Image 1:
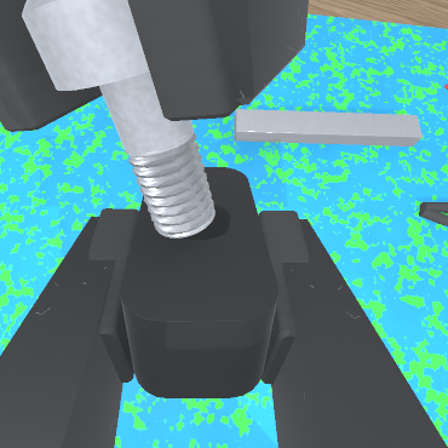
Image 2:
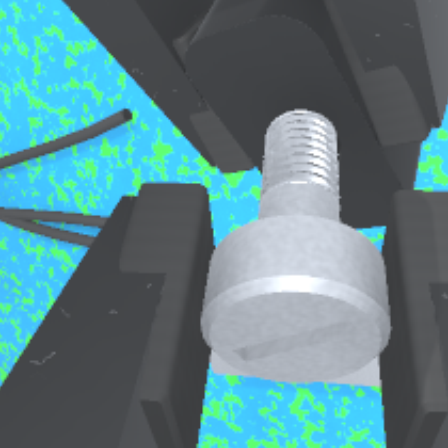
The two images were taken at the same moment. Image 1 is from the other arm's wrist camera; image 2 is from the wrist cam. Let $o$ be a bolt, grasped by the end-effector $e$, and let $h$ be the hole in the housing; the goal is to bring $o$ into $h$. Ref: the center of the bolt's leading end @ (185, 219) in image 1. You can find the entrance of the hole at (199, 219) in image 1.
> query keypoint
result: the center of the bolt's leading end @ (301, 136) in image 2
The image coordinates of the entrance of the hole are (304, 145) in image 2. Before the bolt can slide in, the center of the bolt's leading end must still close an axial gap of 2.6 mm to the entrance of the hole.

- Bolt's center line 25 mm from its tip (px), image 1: (129, 49)
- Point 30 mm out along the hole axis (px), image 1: (201, 17)
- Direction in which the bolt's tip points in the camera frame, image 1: [0.24, 0.81, 0.54]
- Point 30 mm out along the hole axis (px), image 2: (242, 329)
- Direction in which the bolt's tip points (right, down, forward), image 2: [0.04, -0.71, 0.70]
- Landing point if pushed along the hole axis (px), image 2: (305, 123)
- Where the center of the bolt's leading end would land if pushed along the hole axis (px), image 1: (186, 232)
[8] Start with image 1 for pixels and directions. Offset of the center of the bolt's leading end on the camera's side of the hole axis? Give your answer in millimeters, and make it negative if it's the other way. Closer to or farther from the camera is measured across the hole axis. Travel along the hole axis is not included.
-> +4
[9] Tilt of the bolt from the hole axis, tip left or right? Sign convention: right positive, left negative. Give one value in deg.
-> +14
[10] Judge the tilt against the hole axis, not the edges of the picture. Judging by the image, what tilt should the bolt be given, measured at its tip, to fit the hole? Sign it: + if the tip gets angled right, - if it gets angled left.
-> -14°
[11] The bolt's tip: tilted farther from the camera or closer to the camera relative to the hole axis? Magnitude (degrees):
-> 0 deg
